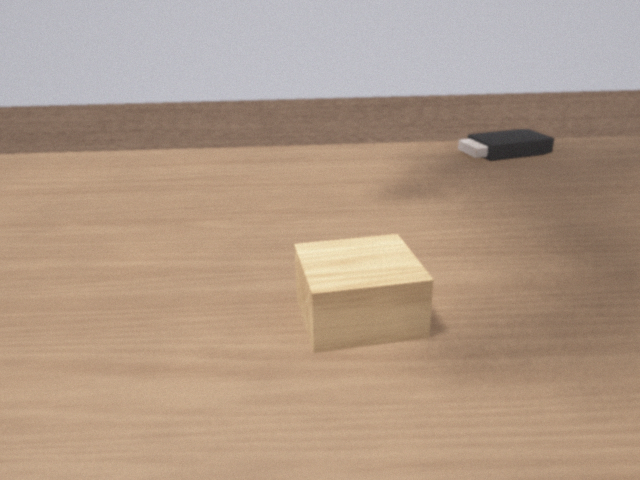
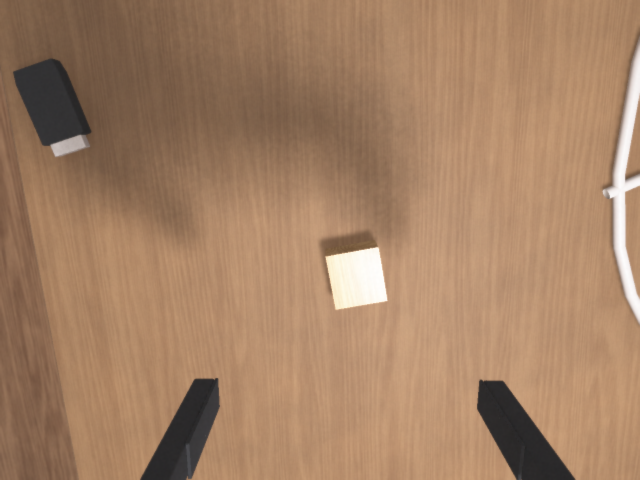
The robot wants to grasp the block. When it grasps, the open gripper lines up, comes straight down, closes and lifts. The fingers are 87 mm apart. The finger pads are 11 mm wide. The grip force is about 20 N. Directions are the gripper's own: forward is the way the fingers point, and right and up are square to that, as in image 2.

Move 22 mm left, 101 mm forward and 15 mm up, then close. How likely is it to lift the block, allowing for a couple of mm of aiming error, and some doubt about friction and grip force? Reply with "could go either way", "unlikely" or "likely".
could go either way

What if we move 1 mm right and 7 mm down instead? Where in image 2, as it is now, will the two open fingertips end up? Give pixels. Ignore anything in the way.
[222, 410] and [478, 412]
